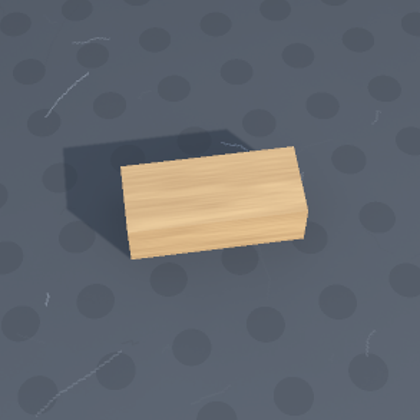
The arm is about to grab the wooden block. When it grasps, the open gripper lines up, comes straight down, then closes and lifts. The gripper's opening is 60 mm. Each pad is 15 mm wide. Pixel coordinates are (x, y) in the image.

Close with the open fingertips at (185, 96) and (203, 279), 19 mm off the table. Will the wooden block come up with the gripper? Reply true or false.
false
